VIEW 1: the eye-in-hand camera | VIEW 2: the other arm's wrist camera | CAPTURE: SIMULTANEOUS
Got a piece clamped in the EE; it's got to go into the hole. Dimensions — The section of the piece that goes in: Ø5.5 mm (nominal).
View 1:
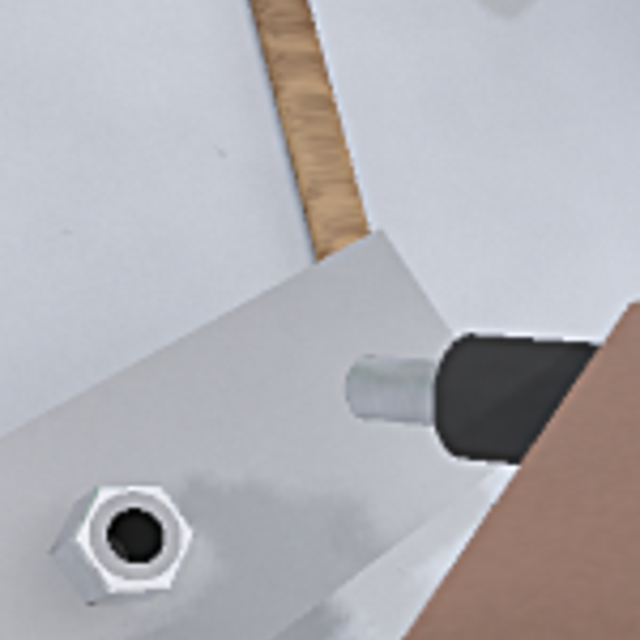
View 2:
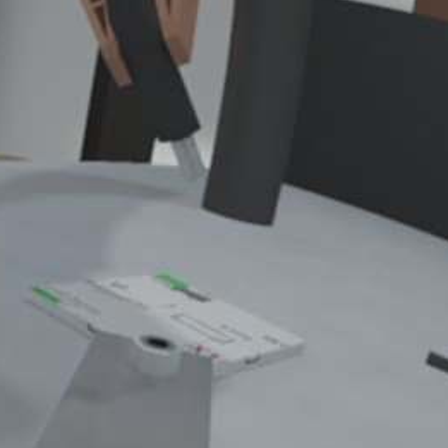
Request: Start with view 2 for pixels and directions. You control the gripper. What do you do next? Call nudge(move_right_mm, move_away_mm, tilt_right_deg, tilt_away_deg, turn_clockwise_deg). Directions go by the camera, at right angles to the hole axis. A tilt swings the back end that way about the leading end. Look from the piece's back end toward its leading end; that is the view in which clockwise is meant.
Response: nudge(-0.4, 4.3, 30, 13, 0)
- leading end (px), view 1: (358, 386)
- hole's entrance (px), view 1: (136, 536)
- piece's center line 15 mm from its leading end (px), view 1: (510, 400)
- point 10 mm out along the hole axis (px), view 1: (172, 512)
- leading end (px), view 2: (196, 178)
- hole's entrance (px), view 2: (157, 343)
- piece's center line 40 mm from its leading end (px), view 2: (130, 14)
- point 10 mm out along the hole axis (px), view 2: (166, 306)
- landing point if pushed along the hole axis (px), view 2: (158, 349)
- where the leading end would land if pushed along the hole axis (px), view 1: (166, 510)
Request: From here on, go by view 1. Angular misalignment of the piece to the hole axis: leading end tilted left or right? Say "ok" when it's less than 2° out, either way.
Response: left
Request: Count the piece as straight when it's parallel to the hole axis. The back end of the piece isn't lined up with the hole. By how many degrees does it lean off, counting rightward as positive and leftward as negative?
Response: +29°
